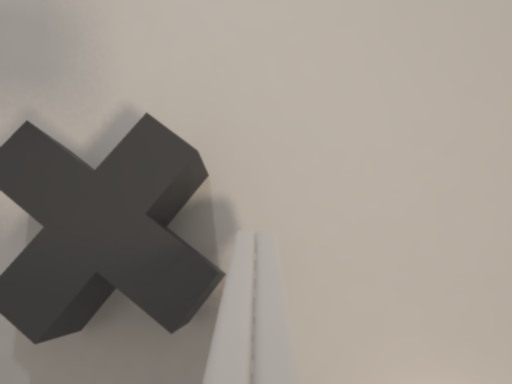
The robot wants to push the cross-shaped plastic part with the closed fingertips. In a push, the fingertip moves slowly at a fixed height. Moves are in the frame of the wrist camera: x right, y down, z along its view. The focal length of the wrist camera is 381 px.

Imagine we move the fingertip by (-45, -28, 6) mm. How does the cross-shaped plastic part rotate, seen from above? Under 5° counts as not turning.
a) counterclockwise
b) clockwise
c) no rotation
a

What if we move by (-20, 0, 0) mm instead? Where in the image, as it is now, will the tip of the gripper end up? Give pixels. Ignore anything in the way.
(185, 242)
